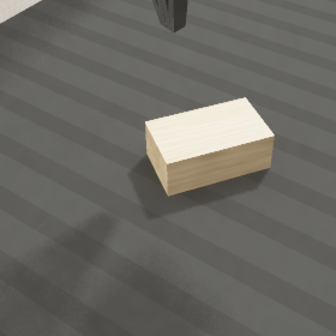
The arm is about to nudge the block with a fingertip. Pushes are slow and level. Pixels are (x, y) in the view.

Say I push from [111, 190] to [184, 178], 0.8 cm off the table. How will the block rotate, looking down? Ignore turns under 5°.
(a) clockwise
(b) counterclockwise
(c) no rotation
b
